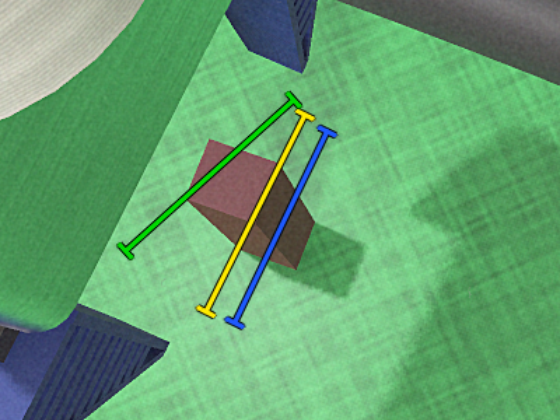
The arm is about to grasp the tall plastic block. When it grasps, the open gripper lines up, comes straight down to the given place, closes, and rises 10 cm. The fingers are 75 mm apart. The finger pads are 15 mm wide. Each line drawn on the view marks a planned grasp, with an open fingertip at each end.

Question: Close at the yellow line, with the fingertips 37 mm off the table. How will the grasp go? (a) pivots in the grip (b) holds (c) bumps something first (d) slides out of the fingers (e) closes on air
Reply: b
